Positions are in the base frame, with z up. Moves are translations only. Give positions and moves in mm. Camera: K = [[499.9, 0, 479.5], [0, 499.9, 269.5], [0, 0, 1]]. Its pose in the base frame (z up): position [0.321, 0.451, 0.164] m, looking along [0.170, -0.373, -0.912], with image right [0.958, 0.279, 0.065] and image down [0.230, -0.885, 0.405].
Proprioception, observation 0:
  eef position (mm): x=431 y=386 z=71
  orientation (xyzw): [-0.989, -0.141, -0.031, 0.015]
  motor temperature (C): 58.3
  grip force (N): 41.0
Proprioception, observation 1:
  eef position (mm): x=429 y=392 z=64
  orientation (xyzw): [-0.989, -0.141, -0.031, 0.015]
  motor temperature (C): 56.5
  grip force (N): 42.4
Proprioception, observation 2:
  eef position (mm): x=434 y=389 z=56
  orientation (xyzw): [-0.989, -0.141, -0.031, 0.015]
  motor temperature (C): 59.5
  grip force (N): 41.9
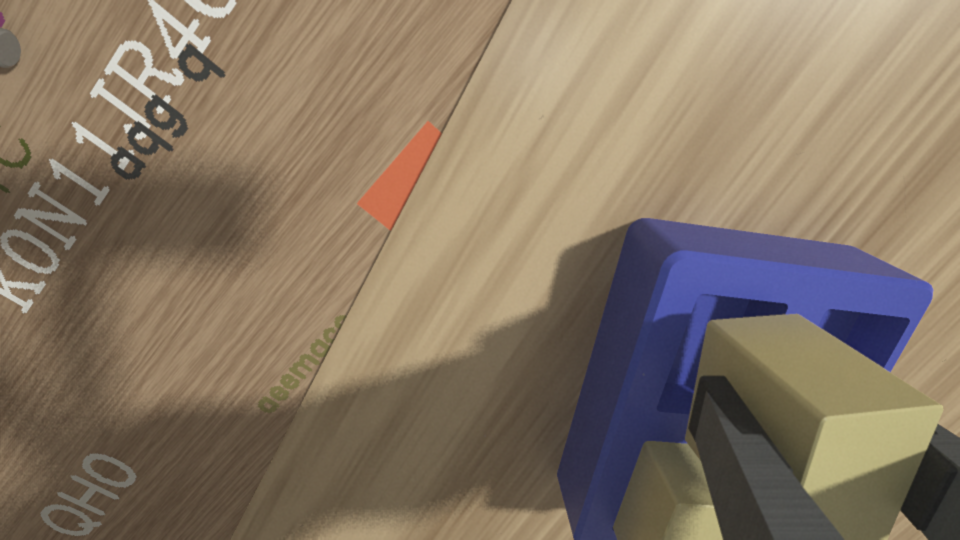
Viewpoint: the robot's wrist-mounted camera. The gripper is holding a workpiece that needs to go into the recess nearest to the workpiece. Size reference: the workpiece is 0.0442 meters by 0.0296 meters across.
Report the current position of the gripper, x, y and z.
x=434 y=389 z=56
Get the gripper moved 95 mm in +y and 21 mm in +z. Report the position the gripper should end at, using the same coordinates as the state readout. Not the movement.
x=434 y=484 z=77
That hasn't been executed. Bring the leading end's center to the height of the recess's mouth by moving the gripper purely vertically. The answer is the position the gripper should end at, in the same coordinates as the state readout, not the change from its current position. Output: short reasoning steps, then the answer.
Now at x=434 y=389 z=56
Move by x=0 y=0 z=-9
x: 434 + 0 = 434
y: 389 + 0 = 389
z: 56 - 9 = 47
Answer: x=434 y=389 z=47
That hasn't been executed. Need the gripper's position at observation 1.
x=429 y=392 z=64
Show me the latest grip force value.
41.9 N
